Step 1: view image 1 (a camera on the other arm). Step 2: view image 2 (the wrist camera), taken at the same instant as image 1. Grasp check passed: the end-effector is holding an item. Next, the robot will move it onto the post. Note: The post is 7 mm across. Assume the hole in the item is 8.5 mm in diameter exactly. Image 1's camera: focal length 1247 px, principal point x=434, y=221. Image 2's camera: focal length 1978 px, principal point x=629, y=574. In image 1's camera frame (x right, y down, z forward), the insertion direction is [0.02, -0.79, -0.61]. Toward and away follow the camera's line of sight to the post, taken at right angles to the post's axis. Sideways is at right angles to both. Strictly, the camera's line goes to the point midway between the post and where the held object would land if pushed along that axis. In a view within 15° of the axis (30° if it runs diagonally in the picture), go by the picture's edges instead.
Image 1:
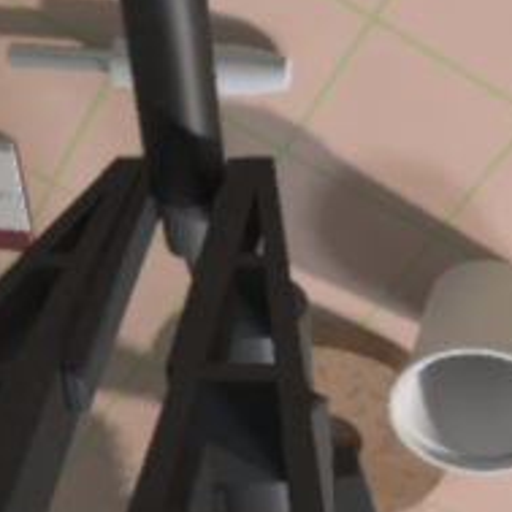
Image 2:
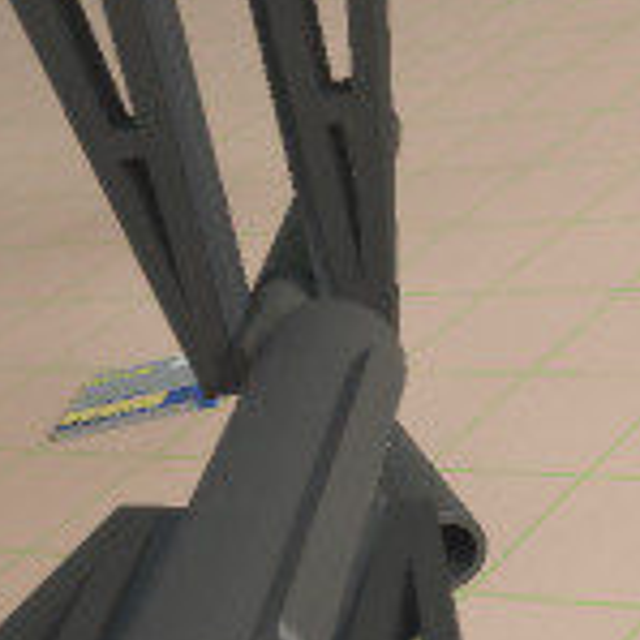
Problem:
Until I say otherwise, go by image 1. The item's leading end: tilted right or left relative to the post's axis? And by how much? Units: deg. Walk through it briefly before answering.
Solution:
Leading end at x=256, y=302
30 mm back along its center line: x=273, y=488
If it were straight, that would be at x=273, y=480
The difference has a component of 1.0 px left
At about 7.97 px/mm, that's 1.0 / 7.97 = 0.1 mm
Its rear end leans asin(0.1 / 30) = 0° that way
Answer: 0 degrees
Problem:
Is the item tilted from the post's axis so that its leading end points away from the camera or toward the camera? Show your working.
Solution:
Leading end at x=256, y=302
30 mm back along its center line: x=273, y=488
If it were straight, that would be at x=273, y=480
The difference has a component of 8.5 px toward the camera
At about 6.05 px/mm, that's 8.5 / 6.05 = 1.4 mm
Its rear end leans asin(1.4 / 30) = 3° that way, so its leading end points away from the camera
Answer: Away
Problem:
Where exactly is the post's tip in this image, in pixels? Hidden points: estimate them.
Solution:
x=199, y=275
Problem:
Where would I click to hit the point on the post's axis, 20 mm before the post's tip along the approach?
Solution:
x=215, y=402
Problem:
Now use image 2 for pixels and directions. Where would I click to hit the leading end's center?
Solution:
x=335, y=365
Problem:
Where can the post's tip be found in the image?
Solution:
x=270, y=368
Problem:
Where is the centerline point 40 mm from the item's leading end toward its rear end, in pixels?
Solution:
x=248, y=595
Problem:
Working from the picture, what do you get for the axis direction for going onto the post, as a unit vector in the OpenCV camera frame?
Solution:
[0.01, -0.50, 0.86]
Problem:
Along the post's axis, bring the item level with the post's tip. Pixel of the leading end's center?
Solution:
x=340, y=349
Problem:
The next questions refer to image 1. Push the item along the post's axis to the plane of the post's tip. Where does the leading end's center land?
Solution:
x=254, y=280
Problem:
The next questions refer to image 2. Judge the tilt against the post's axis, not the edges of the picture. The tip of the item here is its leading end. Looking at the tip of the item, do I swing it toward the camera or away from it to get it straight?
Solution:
Toward
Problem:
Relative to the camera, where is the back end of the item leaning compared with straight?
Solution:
Toward the camera
